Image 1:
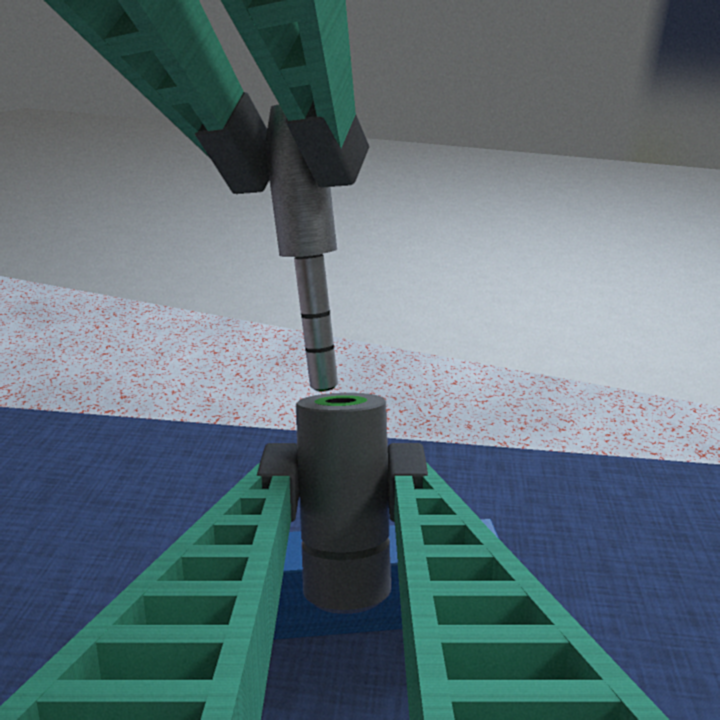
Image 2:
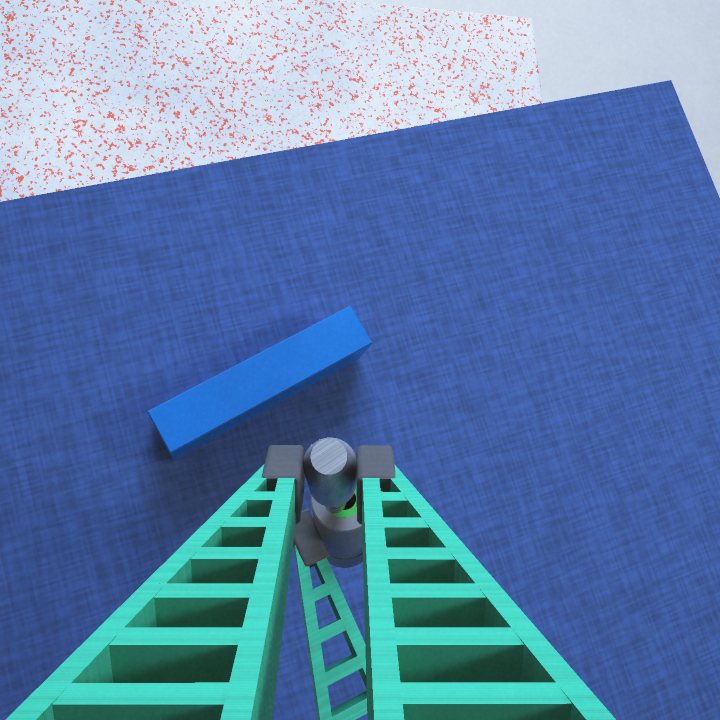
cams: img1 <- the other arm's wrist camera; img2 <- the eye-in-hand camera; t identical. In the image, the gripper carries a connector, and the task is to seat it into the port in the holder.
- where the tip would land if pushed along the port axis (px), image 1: (325, 401)
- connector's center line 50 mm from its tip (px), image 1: (296, 152)
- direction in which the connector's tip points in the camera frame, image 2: [-0.01, 0.36, 0.93]

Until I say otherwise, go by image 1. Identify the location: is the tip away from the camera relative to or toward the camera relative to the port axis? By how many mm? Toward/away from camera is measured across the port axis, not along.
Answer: toward, 0.8 mm

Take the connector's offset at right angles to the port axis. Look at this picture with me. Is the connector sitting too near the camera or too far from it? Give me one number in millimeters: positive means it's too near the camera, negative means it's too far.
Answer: +0.8 mm
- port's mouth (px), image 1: (340, 400)

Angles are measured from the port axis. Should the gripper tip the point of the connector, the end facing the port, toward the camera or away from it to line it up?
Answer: Toward the camera
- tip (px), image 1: (324, 388)
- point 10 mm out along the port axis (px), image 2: (344, 487)
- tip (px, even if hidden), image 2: (335, 503)

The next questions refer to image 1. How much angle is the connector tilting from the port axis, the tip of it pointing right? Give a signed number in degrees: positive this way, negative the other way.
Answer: 4
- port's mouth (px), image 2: (344, 498)
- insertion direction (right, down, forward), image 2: [-0.02, 0.49, 0.87]
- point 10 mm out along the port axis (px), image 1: (339, 355)
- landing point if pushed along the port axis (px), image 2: (335, 506)
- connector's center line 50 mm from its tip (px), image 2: (330, 465)

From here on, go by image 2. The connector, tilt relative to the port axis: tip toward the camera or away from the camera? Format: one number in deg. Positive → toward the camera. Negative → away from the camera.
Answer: -9
